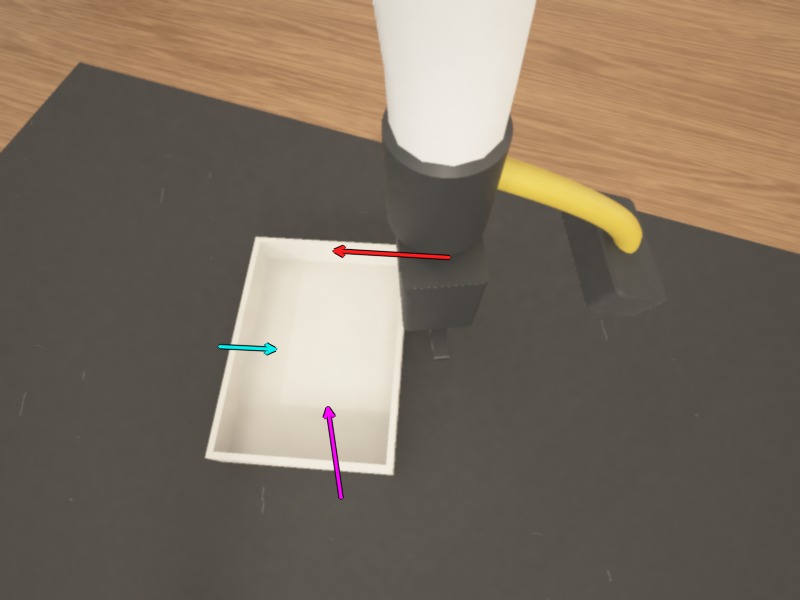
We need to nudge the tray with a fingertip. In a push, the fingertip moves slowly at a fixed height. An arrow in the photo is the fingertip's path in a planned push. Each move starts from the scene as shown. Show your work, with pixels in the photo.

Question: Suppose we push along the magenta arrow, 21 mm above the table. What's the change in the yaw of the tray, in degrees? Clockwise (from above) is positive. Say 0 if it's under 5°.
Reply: Center of mass: (321, 350)
Path: (341, 497) to (328, 408)
The line of the push goes through the center of mass.
That leaves almost no lever to turn it.
Answer: 0

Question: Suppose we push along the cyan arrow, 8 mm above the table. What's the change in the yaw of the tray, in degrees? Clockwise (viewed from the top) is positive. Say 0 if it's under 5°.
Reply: Center of mass: (321, 350)
Path: (219, 346) to (274, 349)
The line of the push goes through the center of mass.
That leaves almost no lever to turn it.
Answer: 0
